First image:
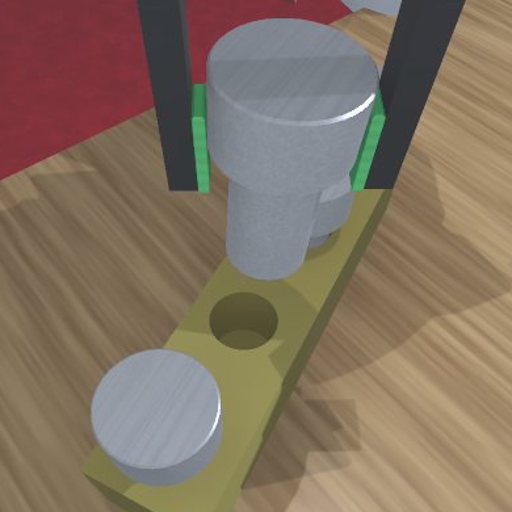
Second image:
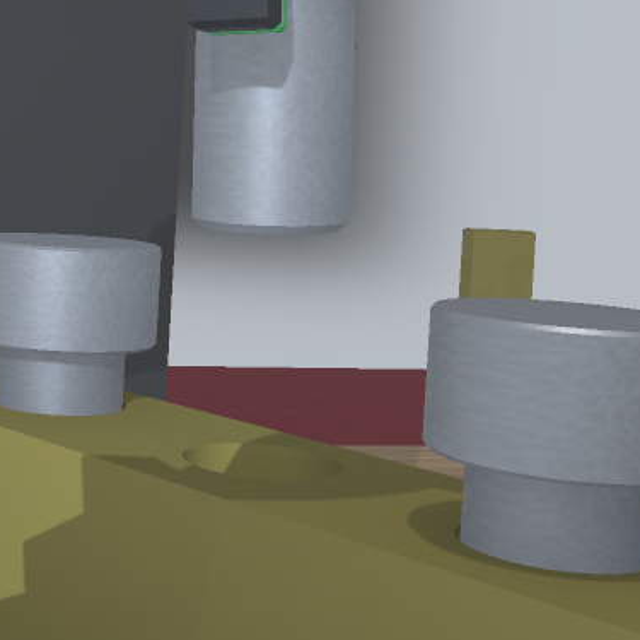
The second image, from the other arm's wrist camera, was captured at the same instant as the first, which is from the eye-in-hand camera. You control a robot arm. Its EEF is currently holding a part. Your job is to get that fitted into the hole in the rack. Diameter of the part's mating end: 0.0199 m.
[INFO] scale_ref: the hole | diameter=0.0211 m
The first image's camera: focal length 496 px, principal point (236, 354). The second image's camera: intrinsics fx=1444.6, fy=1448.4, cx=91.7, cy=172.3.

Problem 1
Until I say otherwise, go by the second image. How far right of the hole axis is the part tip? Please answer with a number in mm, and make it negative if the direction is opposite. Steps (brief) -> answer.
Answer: Tip at (269, 227), hole at (262, 460)
Gap along the axis ≈ 30.9 mm
Pushed straight in, it lands at (255, 468)
Its miss has a component of 6.4 px left
Scale that way ≈ 7.78 px/mm
Offset = 6.4 / 7.78 = 0.8 mm
=> -0.8

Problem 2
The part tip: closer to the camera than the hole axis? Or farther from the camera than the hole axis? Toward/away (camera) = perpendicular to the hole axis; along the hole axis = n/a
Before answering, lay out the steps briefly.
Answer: The second image: tip at (269, 227), hole at (262, 460)
The first image: tip at (265, 250), hole at (243, 320)
Let g be the gap along the axis, d the offset away from the second image's camera, and s the offset to the right in the second image
s ≈ -0.8 mm
In the second image it looks 29.1 mm out along the axis: 0.98 g + 0.21 d = 29.1
In the first image it looks 5.2 mm across the axis (right is positive): -0.96 d - 0.29 s = 5.2
Solving: g = 30.8 mm, d = -5.2 mm
=> closer

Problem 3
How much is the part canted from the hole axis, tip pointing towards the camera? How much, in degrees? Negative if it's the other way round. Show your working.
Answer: If it were straight, the part would be seen about 87° from end-on
It's seen about 84° from end-on
Its top leans 87 - 84 = 3° closer to the camera, so its tip points farther from the camera
=> -3

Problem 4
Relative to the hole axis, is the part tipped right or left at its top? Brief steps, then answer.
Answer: Tip at (269, 227)
20 mm back along its center line: (274, 69)
If it were straight, that would be at (279, 69)
The difference has a component of 5.1 px left
At about 7.95 px/mm, that's 5.1 / 7.95 = 0.6 mm
Its top leans asin(0.6 / 20) = 2° that way, so its tip points right
=> left

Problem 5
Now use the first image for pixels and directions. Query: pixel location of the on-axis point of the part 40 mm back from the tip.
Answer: (287, 105)

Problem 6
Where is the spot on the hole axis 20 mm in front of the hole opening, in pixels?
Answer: (244, 279)

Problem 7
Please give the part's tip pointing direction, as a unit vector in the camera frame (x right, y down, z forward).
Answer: [-0.05, 0.47, 0.88]

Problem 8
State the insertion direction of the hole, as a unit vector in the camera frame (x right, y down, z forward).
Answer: [0.01, 0.49, 0.87]

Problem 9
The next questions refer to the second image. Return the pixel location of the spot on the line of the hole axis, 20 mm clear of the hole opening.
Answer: (271, 308)

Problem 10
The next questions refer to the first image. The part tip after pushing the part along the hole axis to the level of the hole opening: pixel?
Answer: (260, 318)
